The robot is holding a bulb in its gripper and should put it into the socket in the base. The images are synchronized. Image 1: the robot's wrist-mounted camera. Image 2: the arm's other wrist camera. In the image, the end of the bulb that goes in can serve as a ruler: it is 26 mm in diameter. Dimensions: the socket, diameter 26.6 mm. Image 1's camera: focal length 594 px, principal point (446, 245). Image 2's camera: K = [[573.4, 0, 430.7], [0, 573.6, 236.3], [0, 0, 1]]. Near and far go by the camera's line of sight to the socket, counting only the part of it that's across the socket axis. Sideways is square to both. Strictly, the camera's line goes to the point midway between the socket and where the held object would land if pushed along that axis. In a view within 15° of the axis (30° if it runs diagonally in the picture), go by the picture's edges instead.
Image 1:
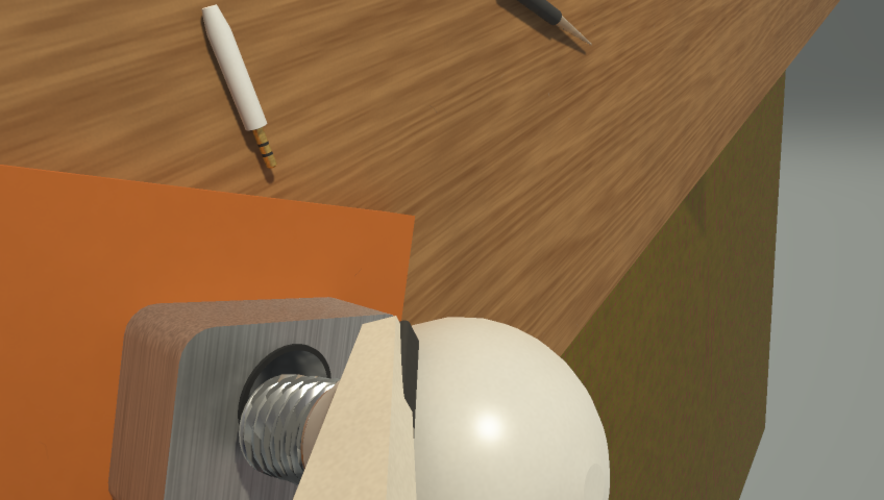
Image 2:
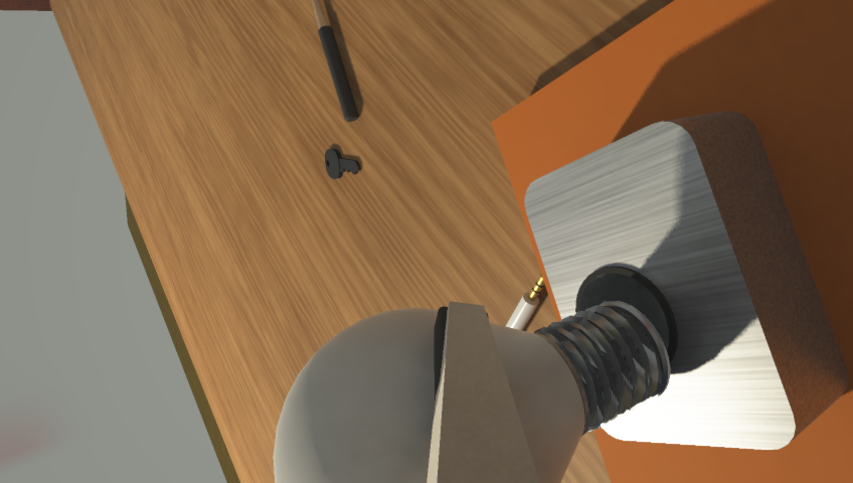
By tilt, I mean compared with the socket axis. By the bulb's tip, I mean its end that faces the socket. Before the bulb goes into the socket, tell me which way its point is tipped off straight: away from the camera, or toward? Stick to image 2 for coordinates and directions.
Toward
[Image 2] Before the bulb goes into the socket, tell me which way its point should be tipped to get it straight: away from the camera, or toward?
Away
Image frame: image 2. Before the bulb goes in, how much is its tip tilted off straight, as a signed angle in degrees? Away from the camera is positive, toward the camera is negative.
-11°
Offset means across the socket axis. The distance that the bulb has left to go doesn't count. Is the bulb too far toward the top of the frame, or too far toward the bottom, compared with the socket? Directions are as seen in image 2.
Too far toward the bottom
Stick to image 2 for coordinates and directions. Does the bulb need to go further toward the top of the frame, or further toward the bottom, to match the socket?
Further toward the top
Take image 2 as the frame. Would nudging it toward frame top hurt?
No
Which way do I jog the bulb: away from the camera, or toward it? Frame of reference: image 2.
away
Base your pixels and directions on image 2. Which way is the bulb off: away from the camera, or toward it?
toward
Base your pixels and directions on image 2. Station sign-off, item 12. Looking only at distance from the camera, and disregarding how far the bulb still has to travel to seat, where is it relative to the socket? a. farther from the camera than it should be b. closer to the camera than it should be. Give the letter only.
b
